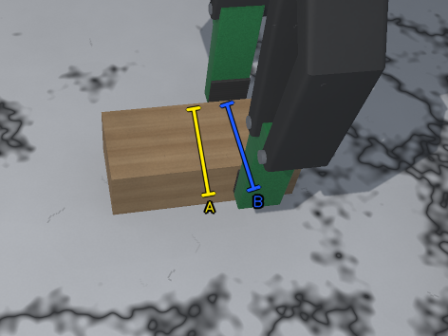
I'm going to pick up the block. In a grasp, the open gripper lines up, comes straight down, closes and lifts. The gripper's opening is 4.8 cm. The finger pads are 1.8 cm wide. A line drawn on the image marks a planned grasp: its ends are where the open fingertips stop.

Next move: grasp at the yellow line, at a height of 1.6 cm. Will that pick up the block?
Yes.
